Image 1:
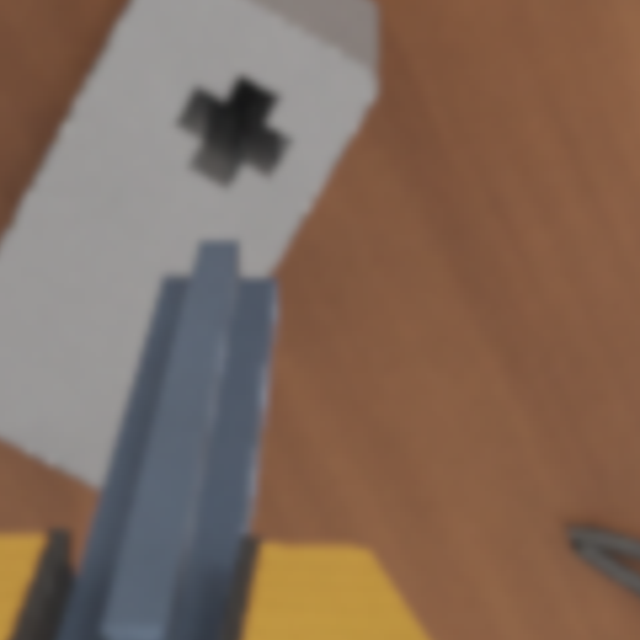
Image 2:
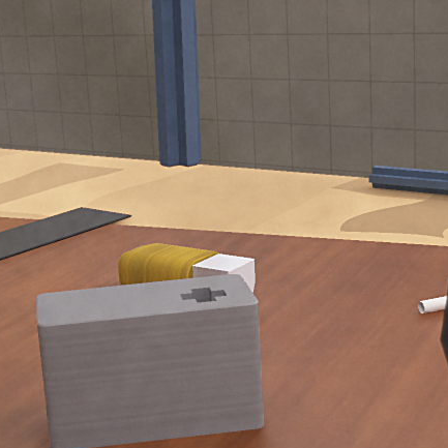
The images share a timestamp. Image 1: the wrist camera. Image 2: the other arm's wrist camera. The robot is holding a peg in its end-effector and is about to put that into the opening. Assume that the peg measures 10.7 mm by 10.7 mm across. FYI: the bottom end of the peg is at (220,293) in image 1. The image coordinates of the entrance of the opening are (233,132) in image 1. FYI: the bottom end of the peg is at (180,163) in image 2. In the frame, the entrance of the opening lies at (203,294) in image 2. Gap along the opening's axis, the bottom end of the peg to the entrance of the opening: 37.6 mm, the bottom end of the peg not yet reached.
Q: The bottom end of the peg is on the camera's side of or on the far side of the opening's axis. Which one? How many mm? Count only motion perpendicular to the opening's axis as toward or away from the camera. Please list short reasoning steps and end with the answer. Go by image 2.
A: Image 2: tip at (180,163), opening at (203,294)
Image 1: tip at (220,293), opening at (233,132)
Let g be the gap along the axis, d the offset away from image 2's camera, and s the offset to the right in image 2
s ≈ -3.8 mm
In image 2 it looks 34.3 mm out along the axis: 0.95 g + 0.32 d = 34.3
In image 1 it looks 2.6 mm across the axis (right is positive): -0.93 d + 0.37 s = 2.6
Solving: g = 37.6 mm, d = -4.3 mm
So: Camera's side, 4.3 mm

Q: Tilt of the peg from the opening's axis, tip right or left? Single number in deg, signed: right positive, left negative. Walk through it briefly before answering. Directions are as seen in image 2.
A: Tip at (180,163)
30 mm back along its center line: (175,46)
If it were straight, that would be at (173,47)
The difference has a component of 2.8 px right
At about 3.97 px/mm, that's 2.8 / 3.97 = 0.7 mm
Its rear end leans asin(0.7 / 30) = 1° that way, so its tip points left
So: -1

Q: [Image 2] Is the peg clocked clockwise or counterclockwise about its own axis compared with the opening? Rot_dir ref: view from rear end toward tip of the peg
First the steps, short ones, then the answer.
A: Across its tip, its midline runs from (165,166) to (195,160)
Matched to the opening, that would run from (162,165) to (199,162)
So it's rolled about 29° counterclockwise
So: Counterclockwise

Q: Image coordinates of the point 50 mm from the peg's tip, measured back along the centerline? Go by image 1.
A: (178,499)

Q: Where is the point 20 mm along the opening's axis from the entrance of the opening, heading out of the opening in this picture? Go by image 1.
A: (220,183)

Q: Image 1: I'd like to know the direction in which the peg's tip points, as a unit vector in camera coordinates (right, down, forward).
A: [0.02, -0.39, 0.92]

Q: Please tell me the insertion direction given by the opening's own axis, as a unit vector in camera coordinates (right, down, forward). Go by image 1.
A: [0.03, -0.41, 0.91]

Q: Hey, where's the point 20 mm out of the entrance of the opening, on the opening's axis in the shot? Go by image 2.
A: (198,224)

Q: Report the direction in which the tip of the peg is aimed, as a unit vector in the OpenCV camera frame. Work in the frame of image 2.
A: [0.05, 0.96, 0.27]

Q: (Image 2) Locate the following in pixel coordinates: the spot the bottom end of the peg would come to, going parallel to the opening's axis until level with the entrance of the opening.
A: (189,300)

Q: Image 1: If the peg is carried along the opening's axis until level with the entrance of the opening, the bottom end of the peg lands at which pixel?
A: (245,182)

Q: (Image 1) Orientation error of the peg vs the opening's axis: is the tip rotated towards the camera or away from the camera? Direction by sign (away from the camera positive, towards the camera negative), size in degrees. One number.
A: 1
